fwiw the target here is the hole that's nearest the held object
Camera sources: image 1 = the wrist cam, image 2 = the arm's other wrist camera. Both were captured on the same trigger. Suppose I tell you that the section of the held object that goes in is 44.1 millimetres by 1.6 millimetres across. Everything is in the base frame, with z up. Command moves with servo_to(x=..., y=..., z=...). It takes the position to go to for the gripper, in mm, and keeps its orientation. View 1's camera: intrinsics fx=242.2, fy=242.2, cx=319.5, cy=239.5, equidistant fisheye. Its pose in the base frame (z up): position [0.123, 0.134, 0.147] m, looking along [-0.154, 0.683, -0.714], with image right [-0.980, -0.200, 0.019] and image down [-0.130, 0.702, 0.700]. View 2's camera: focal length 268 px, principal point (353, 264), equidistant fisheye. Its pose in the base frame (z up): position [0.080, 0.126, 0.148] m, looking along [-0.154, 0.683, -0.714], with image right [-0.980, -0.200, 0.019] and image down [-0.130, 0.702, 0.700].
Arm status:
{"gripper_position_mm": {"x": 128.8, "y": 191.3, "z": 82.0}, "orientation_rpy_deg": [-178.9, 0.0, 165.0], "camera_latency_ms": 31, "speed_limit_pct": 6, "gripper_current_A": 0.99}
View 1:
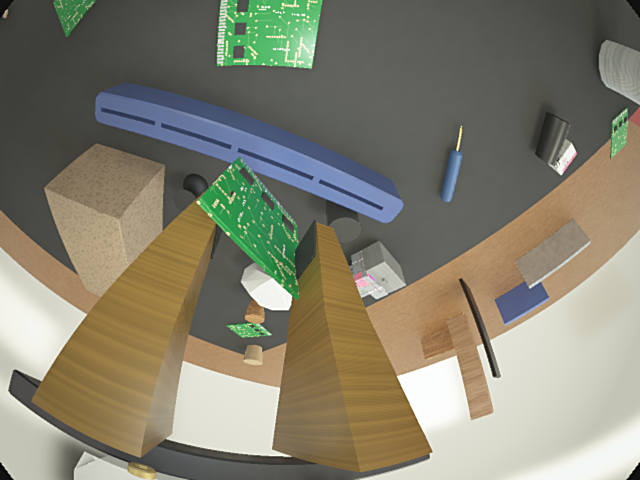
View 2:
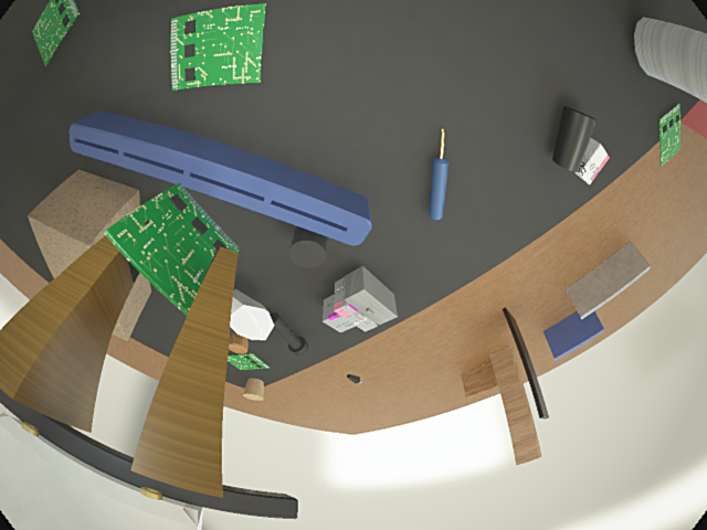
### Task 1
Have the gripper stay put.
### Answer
servo_to(x=128.8, y=191.3, z=82.0)
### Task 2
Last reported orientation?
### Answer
[-178.9, 0.0, 165.0]
